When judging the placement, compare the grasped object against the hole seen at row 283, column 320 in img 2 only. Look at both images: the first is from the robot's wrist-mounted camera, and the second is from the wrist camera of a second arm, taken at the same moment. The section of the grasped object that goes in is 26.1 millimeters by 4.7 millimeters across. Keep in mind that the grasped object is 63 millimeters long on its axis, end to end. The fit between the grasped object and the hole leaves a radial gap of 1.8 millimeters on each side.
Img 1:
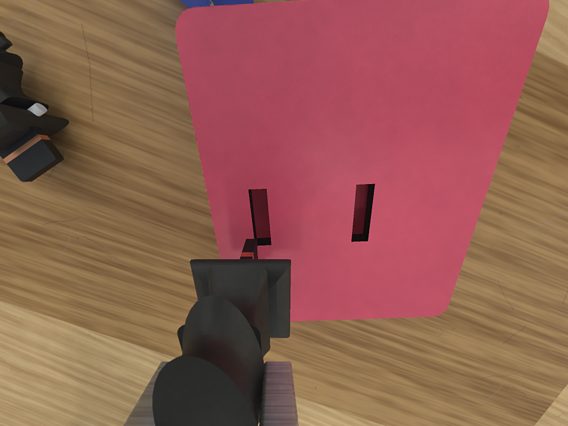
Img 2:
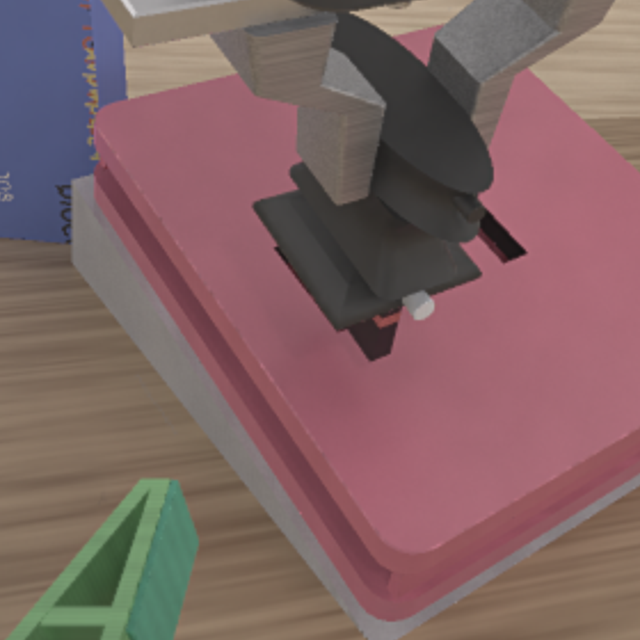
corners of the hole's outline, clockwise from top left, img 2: (272, 247), (303, 236), (369, 320), (337, 333)
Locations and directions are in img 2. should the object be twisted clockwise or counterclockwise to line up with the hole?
counterclockwise
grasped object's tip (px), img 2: (350, 318)
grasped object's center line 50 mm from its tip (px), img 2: (386, 147)
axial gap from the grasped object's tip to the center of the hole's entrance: 8.5 mm
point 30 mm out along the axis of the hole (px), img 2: (336, 189)
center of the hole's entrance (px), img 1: (260, 218)
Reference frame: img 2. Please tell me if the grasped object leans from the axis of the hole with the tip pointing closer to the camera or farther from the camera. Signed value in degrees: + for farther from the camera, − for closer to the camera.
0.0
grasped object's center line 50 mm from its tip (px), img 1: (228, 376)
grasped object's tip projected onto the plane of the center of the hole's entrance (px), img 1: (255, 251)
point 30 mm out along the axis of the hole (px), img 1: (251, 255)
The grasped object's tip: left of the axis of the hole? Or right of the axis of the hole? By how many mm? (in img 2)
right, 8.3 mm
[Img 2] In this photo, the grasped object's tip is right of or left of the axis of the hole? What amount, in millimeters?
right, 8.3 mm
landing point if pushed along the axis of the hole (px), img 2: (345, 343)
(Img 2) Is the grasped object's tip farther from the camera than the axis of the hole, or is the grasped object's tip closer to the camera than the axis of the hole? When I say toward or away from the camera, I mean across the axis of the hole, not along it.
closer
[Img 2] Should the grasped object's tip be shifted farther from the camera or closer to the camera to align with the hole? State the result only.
farther
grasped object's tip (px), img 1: (253, 261)
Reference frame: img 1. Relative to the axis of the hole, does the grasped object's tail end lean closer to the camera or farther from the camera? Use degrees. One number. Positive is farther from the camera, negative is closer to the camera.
0.0
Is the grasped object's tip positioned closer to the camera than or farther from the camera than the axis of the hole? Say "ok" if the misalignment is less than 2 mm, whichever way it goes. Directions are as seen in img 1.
farther
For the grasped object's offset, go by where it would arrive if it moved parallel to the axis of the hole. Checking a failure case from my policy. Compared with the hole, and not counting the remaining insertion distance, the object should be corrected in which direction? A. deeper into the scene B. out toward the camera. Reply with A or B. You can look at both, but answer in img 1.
B
